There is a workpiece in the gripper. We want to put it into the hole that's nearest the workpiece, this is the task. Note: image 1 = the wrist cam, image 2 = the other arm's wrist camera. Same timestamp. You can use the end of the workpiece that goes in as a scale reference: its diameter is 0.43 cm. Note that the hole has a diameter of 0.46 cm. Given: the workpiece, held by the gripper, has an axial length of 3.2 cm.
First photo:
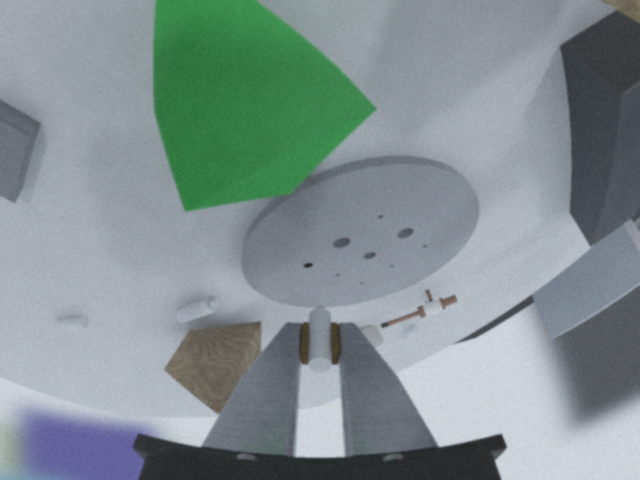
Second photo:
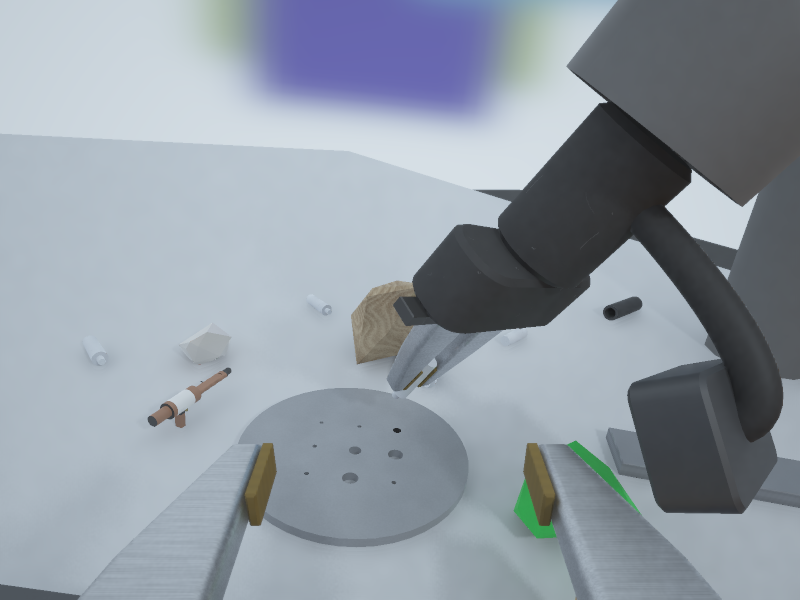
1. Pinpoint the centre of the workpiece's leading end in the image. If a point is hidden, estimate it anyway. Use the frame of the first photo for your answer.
(320, 309)
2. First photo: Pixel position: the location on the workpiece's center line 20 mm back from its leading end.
(320, 341)
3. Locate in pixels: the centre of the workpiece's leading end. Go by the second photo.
(395, 395)
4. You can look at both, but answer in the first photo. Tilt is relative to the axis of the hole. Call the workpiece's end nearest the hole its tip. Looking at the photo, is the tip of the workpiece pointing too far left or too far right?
It's pointing too far right.
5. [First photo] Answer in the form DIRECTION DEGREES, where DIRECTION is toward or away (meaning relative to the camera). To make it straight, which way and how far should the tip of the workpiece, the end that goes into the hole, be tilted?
toward 31
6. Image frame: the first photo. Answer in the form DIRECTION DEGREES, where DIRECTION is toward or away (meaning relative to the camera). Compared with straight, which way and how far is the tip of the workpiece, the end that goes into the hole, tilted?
away 31
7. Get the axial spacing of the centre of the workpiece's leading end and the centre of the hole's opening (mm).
21.1
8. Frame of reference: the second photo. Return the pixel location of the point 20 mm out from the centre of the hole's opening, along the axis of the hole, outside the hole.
(400, 399)
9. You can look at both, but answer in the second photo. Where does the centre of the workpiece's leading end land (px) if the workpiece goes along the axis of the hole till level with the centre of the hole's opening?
(391, 428)
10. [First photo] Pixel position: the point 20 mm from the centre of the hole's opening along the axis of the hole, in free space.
(315, 305)
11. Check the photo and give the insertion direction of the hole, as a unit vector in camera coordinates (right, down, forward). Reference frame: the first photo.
[-0.18, -0.81, 0.55]
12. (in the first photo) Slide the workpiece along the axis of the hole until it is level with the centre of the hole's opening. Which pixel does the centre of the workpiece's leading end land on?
(311, 267)
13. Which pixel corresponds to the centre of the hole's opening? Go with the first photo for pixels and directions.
(308, 265)
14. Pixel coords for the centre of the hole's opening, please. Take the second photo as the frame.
(396, 430)
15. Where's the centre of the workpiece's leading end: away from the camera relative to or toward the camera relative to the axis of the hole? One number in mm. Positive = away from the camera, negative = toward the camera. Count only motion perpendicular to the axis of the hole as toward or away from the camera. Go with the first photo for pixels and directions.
2.9
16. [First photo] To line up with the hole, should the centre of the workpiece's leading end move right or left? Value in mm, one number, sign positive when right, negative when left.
-1.4
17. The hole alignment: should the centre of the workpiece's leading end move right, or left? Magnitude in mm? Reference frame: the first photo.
1.4 mm left
